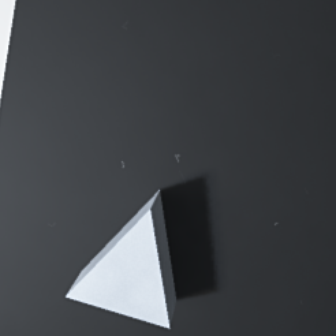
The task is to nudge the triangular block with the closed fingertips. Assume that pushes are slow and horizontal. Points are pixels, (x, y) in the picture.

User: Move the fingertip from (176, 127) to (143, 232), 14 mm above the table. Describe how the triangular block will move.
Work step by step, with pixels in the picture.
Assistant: In the picture, it goes mostly down.
The center of mass is at (134, 267).
The push's line passes through the center of mass.
Pushing down, through the center of mass, slides it with almost no turn.
Answer: It slides along with almost no turn.
